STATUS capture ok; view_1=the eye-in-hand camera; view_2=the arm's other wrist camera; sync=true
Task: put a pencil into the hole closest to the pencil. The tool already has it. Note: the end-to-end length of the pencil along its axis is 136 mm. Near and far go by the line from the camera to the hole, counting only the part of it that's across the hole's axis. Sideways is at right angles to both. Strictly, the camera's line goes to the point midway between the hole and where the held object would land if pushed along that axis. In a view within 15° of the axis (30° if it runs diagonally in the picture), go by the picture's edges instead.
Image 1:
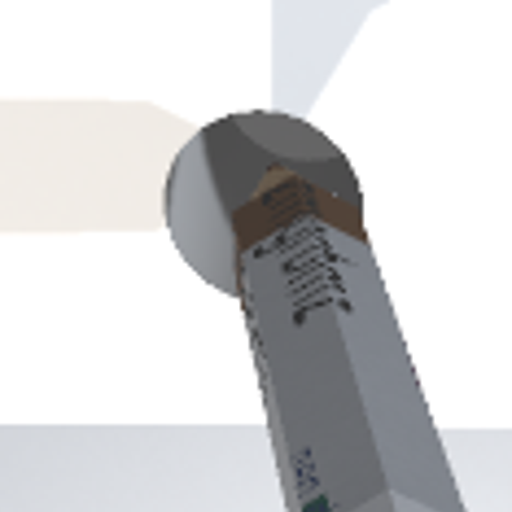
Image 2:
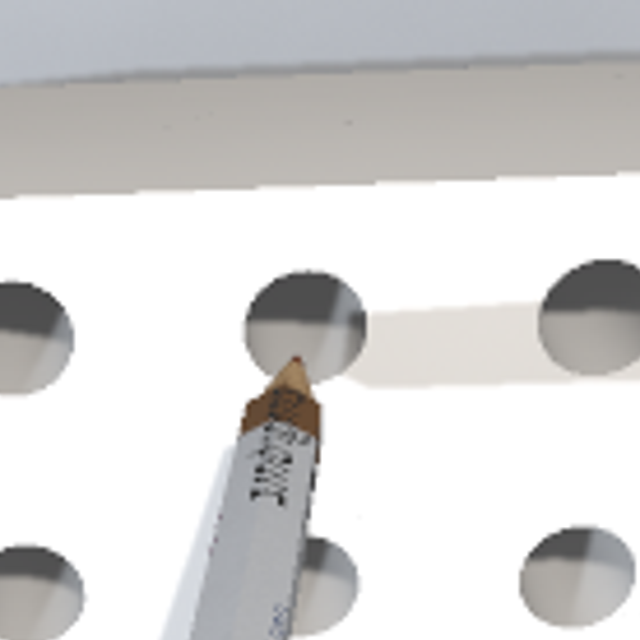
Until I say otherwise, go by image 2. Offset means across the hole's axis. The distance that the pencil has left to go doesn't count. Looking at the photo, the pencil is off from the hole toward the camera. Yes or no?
No
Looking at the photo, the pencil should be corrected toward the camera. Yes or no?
Yes
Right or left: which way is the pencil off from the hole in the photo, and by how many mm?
Left, 1.8 mm
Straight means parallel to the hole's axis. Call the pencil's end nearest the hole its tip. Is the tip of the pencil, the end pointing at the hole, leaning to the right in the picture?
Yes
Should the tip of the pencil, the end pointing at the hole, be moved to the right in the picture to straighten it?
No
